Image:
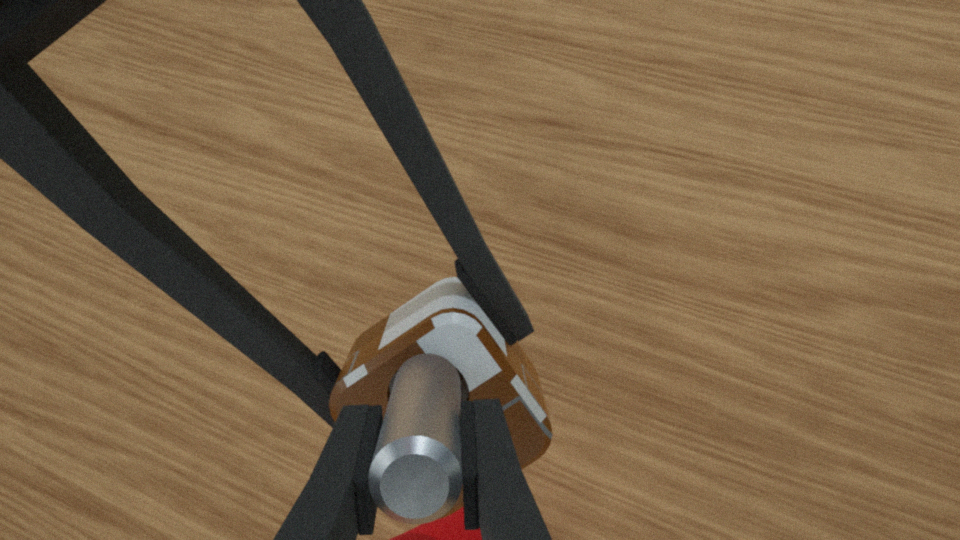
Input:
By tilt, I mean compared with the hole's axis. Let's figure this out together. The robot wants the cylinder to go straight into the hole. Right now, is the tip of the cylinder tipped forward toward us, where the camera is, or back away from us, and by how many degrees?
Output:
Back away from us, 5 degrees.

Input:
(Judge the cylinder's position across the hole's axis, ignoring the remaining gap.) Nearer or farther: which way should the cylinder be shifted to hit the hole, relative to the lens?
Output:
Farther

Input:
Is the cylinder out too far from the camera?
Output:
No

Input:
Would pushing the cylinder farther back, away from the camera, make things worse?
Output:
No
